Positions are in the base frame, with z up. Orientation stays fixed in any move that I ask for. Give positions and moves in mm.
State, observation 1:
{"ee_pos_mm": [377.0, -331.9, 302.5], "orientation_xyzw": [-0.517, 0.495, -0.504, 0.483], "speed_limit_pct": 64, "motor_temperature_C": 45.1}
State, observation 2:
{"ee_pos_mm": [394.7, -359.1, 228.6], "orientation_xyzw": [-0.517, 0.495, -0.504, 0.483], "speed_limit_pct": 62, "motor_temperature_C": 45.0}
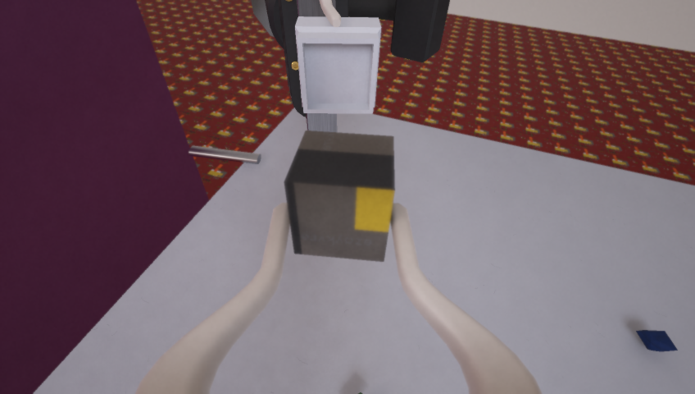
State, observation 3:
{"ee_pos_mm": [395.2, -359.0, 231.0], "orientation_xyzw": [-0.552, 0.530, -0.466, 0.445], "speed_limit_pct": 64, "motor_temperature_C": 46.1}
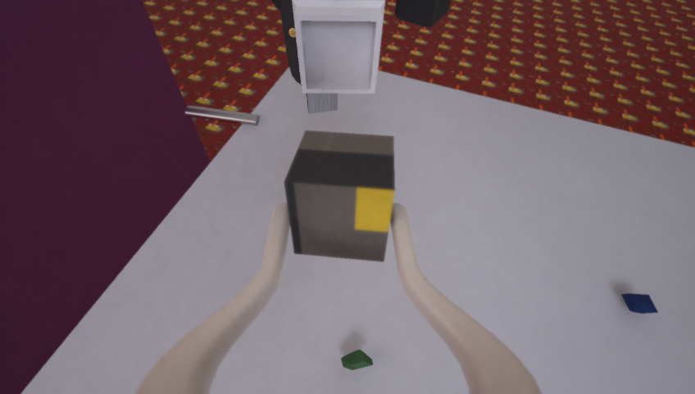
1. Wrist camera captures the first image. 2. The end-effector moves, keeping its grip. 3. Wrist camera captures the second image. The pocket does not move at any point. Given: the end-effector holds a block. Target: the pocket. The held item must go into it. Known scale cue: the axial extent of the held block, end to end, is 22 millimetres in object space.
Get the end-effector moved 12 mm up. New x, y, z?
[395.2, -359.0, 243.0]
